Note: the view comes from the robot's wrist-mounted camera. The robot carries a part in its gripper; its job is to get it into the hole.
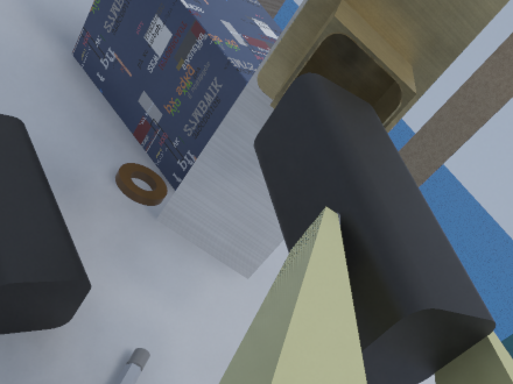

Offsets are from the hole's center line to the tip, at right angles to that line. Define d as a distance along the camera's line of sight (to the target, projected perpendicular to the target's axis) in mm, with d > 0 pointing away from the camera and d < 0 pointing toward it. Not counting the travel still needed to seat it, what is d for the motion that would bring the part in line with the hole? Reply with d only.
-7.2
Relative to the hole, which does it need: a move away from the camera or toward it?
toward
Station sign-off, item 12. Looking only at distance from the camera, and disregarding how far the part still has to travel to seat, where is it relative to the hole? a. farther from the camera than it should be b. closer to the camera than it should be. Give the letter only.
a
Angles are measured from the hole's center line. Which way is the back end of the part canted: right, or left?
It's canted right.
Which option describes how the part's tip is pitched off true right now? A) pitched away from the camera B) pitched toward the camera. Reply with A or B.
B
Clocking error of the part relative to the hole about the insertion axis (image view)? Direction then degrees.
CCW 3 deg
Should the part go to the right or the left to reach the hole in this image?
The right
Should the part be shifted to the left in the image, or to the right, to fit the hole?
It should be shifted to the right.
